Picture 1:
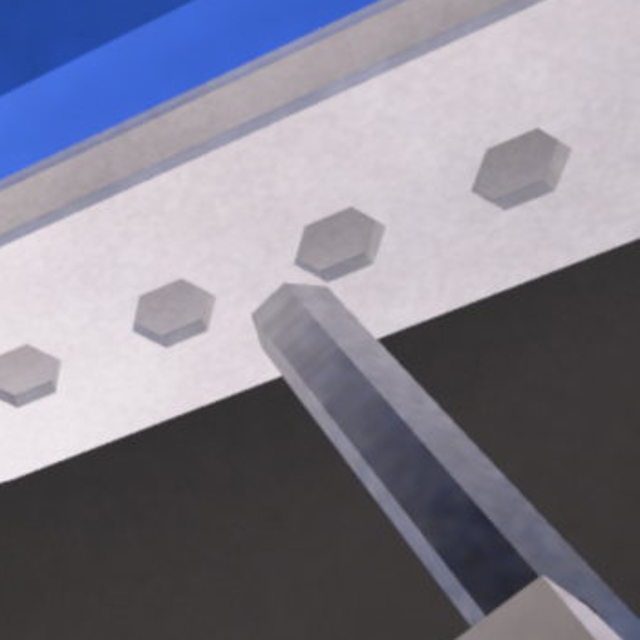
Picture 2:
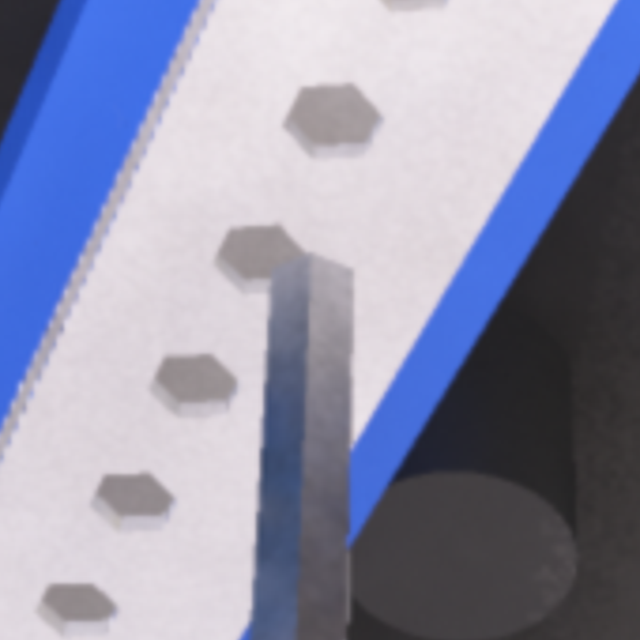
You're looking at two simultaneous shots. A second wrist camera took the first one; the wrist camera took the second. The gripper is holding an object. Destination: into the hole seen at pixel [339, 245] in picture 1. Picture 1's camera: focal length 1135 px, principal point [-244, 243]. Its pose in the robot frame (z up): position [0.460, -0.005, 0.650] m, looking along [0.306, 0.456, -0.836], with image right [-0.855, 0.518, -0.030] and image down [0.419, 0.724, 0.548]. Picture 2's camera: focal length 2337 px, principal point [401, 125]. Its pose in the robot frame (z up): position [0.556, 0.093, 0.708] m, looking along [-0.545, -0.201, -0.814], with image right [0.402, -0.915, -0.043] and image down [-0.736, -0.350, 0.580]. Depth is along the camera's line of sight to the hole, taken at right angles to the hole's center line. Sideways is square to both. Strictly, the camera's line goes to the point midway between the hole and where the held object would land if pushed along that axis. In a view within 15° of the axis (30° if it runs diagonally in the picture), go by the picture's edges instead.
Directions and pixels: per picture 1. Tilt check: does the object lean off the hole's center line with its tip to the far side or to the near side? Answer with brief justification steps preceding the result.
Tip at [291, 314]
20 mm back along its center line: [427, 477]
If it were straight, that would be at [406, 505]
The difference has a component of 15.8 px to the near side
At about 11.09 px/mm, that's 15.8 / 11.09 = 1.4 mm
Its back end leans asin(1.4 / 20) = 4° that way, so its tip points to the far side
Final answer: far side
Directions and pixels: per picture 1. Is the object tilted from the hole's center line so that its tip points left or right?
left
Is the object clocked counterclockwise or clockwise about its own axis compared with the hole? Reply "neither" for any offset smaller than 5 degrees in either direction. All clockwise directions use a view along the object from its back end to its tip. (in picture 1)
counterclockwise
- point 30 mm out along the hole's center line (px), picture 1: [535, 516]
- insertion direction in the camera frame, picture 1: [0.03, -0.55, 0.84]
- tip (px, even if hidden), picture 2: [313, 281]
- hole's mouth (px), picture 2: [260, 260]
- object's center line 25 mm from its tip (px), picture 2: [301, 563]
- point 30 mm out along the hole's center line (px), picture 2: [218, 547]
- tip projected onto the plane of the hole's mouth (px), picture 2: [321, 211]
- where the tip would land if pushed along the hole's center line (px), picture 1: [255, 256]
